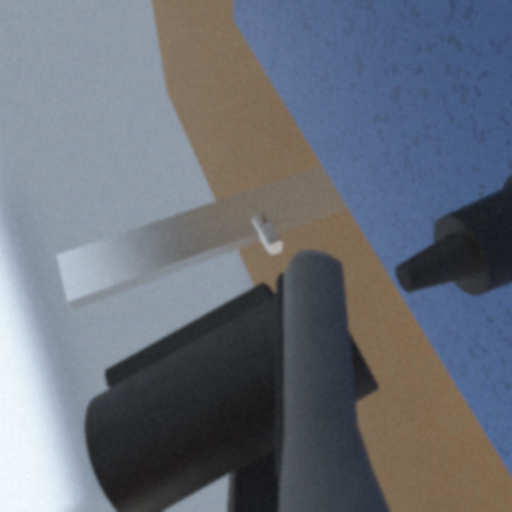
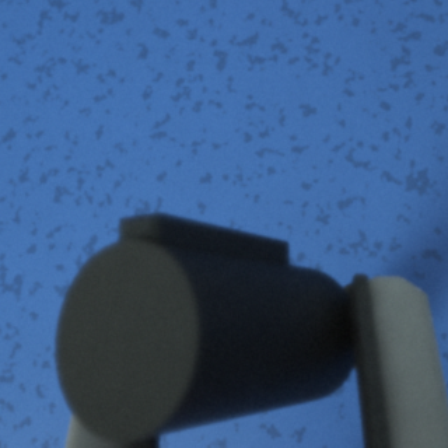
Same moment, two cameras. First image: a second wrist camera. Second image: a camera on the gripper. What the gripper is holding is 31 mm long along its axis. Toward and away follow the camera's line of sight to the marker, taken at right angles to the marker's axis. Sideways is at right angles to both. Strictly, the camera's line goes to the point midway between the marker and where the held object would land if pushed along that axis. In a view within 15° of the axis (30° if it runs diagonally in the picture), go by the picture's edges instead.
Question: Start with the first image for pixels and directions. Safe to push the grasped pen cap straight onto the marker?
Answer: Not yet. Tilt the grasped pen cap's rear end 6 deg toward the top of the picture and 17 deg to the near side, pivoting on its leading end. Shift the grasped pen cap 2.7 mm toward the top of the picture and 5.4 mm to the near side. Then push it straight on.
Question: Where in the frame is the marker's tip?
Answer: (403, 279)
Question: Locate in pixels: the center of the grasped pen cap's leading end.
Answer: (347, 328)
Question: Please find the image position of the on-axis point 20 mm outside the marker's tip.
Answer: (245, 345)
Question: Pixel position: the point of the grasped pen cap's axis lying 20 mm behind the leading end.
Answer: (203, 409)
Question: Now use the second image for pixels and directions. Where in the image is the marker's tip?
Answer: (356, 324)
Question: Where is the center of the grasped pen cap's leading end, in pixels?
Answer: (302, 332)
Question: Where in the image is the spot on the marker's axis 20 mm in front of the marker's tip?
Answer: (340, 324)
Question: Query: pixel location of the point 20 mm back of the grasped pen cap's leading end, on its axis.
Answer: (204, 334)
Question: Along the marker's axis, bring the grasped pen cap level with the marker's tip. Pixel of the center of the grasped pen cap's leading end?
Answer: (311, 331)
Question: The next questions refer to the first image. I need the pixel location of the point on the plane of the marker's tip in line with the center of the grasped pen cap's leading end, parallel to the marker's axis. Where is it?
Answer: (396, 307)
